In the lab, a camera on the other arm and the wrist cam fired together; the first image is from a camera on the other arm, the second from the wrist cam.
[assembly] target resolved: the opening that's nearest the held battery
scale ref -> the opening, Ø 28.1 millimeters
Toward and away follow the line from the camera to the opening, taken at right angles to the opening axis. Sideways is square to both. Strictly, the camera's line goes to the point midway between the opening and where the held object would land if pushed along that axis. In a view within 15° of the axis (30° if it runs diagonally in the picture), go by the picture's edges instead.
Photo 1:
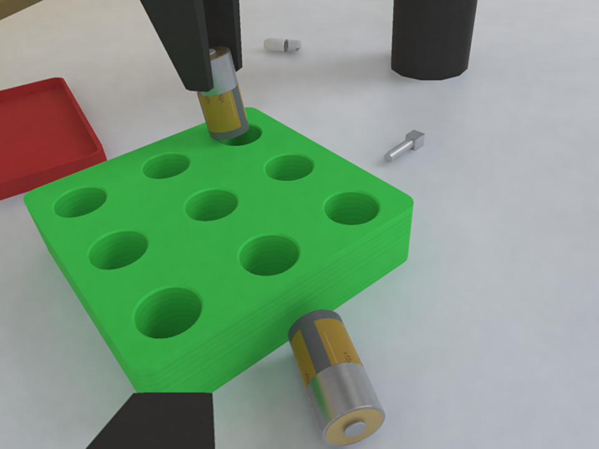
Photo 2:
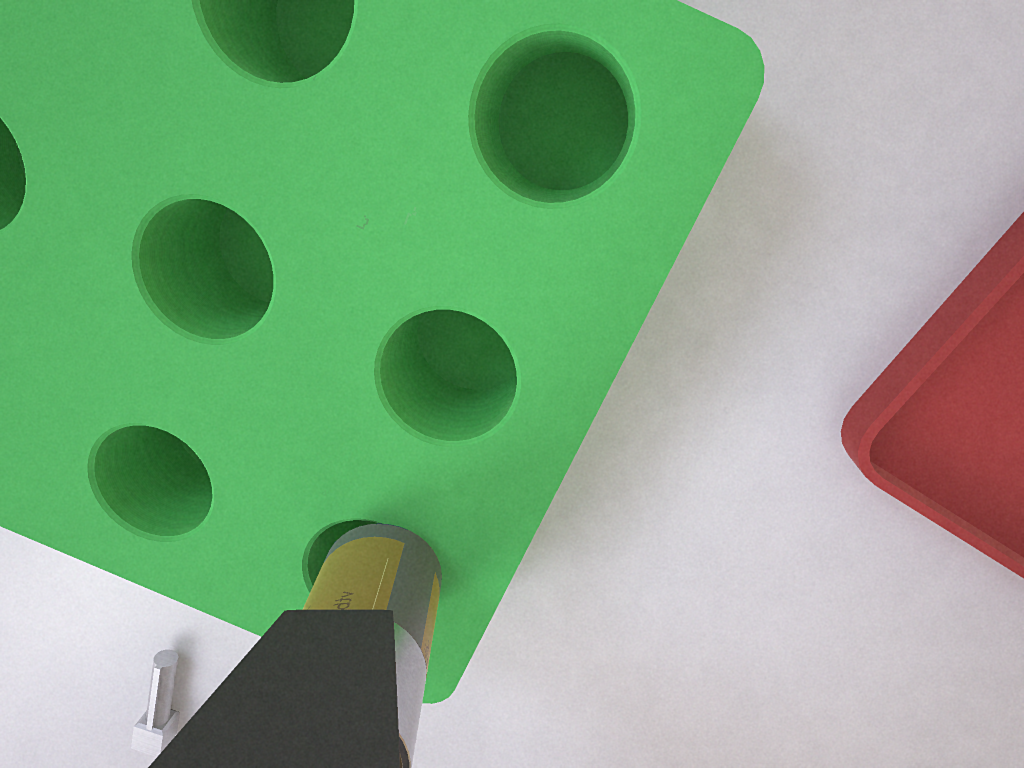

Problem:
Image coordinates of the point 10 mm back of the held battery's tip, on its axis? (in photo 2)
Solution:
(374, 602)

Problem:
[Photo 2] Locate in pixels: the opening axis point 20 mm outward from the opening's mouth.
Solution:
(333, 635)

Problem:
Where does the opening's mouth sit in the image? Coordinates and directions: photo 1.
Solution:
(239, 134)

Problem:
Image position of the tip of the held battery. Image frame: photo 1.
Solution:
(229, 130)

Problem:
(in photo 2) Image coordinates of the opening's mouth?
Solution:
(365, 576)

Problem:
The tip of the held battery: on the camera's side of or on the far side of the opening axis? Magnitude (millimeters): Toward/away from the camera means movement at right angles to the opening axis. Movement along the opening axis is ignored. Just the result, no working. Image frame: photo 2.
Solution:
Camera's side, 4.9 mm

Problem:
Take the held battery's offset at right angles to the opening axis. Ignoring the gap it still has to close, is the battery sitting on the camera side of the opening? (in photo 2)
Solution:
Yes

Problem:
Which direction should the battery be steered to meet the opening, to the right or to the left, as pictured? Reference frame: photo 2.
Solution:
It should be steered to the left.

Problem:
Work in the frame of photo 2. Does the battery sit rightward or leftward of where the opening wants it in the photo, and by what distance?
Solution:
Rightward, 3.4 mm

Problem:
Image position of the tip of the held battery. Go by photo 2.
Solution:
(383, 574)

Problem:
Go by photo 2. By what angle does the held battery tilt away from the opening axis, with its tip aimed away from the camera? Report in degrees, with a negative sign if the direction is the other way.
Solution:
4

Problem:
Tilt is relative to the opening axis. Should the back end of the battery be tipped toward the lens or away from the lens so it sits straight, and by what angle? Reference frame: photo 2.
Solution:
Away from the lens, 4°

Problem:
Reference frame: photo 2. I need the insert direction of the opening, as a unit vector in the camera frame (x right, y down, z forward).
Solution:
[0.12, -0.34, 0.93]

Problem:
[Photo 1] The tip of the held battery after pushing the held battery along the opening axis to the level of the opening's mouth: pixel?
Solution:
(230, 134)

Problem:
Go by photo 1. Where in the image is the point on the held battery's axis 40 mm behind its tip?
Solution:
(212, 70)

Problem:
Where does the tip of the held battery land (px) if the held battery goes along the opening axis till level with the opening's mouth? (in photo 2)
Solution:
(386, 567)

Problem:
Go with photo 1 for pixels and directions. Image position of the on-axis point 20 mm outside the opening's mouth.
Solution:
(234, 105)

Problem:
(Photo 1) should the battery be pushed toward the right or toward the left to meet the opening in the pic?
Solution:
toward the right

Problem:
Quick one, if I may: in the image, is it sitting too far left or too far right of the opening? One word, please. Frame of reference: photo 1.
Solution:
left

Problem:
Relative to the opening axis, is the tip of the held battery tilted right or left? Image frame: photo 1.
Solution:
Right

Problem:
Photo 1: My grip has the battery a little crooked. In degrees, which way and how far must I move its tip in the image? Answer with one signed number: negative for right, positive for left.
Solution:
6°

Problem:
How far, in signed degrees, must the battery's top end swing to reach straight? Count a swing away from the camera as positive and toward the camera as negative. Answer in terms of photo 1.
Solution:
-3°

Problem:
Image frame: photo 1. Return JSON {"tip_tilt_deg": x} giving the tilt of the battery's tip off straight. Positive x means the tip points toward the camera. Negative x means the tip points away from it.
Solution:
{"tip_tilt_deg": 3}
